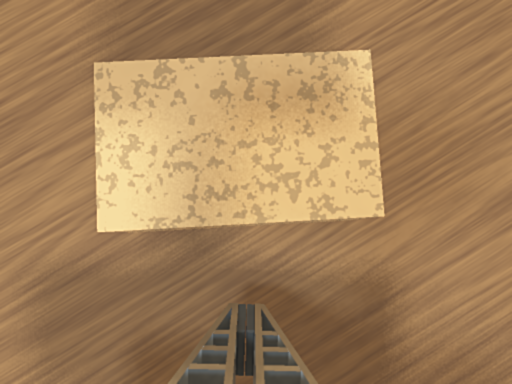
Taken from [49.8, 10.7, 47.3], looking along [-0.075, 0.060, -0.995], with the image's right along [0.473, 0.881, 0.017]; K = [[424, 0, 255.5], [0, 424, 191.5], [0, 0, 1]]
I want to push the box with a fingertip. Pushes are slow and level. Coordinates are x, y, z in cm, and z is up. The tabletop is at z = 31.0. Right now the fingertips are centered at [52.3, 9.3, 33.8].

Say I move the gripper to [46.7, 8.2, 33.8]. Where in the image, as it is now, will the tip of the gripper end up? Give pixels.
[134, 182]

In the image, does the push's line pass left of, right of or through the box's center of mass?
Left of it

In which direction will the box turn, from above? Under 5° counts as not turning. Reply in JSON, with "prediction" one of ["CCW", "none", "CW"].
{"prediction": "CW"}
